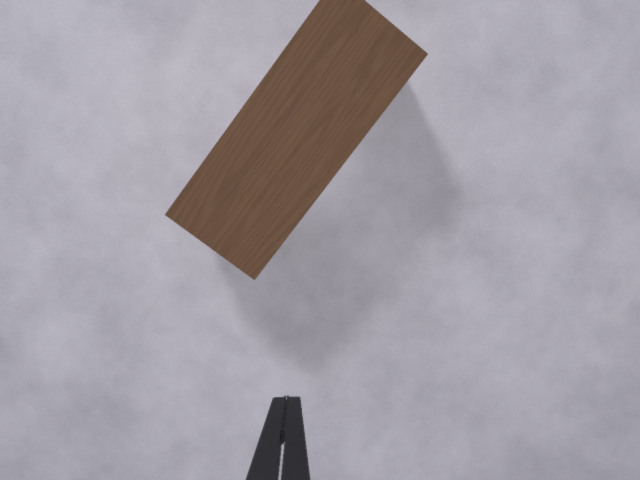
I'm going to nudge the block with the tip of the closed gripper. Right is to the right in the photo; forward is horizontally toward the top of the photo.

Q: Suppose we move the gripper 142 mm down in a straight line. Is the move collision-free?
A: Yes
